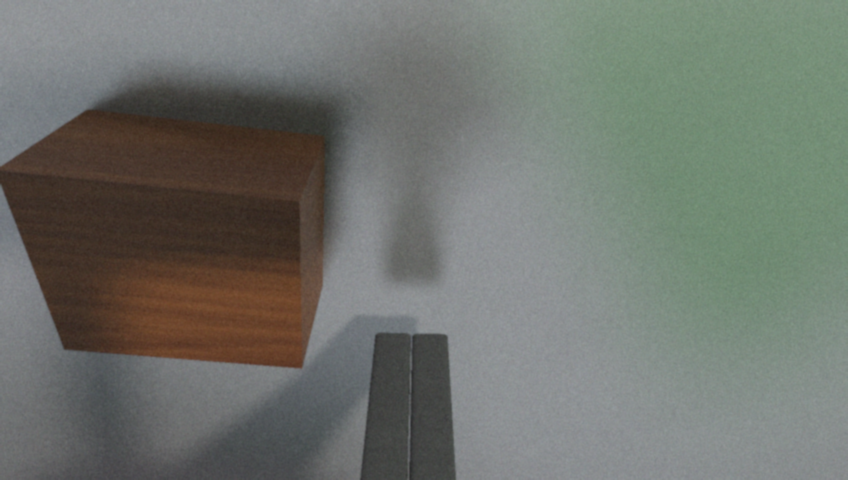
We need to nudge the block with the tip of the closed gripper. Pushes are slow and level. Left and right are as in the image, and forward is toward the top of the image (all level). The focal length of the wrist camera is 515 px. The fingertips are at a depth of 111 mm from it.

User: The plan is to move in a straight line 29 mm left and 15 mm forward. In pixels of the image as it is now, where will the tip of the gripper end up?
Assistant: (264, 297)

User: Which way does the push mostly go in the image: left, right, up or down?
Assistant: left

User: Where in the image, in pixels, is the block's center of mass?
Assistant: (196, 241)

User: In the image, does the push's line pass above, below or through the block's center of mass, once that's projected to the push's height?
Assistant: Below it

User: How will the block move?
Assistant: It slides, and turns clockwise by about 10° (seen from above).
